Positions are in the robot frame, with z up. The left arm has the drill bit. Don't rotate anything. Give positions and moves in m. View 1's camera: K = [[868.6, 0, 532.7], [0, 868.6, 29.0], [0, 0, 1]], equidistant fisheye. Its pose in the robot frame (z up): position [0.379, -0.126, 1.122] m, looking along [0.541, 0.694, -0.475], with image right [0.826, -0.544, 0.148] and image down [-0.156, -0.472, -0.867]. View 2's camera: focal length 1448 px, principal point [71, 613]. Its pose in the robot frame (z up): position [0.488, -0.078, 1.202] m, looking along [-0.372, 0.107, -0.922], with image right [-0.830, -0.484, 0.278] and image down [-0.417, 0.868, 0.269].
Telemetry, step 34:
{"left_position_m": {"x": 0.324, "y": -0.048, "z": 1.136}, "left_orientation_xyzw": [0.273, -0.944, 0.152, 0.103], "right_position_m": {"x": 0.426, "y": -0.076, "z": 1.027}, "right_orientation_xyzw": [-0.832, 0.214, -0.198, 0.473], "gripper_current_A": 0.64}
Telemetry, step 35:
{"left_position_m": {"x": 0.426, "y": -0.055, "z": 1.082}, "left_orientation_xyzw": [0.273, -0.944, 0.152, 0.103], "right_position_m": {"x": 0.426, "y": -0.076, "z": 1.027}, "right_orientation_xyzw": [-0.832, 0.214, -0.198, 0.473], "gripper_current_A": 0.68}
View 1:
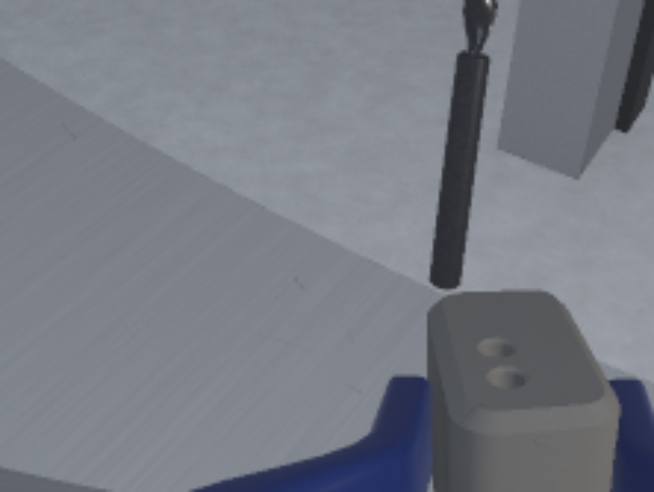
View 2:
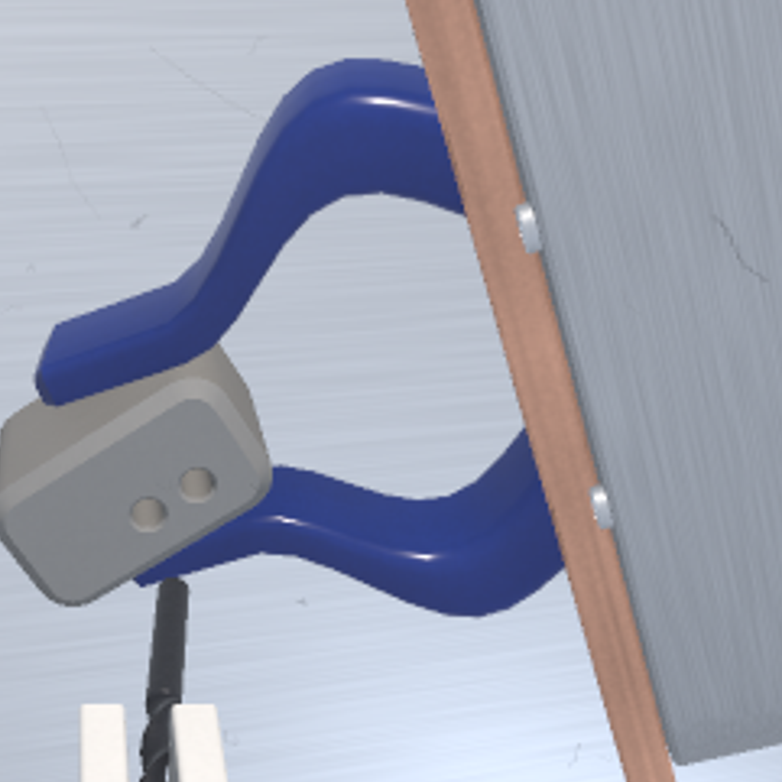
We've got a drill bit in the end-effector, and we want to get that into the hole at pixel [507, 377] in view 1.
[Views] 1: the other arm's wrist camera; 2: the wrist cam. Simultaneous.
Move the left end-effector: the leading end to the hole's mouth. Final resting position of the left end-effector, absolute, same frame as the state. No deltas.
{"x": 0.428, "y": -0.067, "z": 1.077}
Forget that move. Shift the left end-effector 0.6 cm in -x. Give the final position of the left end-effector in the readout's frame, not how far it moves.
{"x": 0.420, "y": -0.055, "z": 1.082}
